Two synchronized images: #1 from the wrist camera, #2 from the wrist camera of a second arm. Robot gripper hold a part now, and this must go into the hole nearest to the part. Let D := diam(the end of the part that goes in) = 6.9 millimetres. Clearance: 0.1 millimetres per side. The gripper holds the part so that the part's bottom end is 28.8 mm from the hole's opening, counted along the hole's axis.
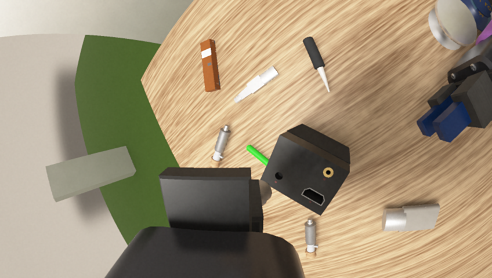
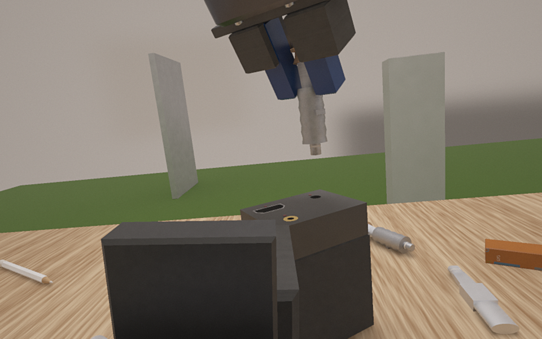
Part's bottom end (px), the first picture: (265, 185)
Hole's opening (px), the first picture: (278, 176)
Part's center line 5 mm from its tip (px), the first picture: (262, 188)
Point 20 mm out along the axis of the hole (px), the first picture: (269, 185)
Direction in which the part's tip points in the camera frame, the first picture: [0.50, -0.21, 0.84]
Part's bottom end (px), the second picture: (316, 154)
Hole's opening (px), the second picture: (315, 196)
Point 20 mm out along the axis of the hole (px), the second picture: (313, 167)
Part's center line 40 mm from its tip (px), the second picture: (309, 90)
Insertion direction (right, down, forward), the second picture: [0.10, 0.98, 0.19]
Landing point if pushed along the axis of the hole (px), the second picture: (319, 197)
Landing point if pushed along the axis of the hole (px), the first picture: (279, 172)
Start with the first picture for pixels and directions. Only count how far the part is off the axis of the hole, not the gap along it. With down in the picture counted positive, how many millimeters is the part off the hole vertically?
-3.4 mm
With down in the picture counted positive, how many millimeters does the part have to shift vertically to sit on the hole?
3.4 mm
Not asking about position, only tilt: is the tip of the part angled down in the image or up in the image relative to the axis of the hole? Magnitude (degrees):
Up, 2 degrees
